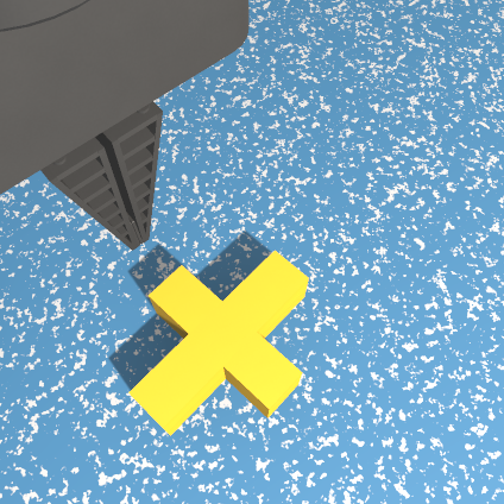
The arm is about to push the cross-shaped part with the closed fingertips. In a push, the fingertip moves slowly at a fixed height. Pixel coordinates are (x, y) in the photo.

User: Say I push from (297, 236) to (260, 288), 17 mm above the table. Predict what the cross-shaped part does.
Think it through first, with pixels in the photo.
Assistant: In the photo, it goes mostly down.
The center of mass is at (224, 340).
The push's line passes through the center of mass.
Pushing down, through the center of mass, slides it with almost no turn.
Answer: It slides along with almost no turn.
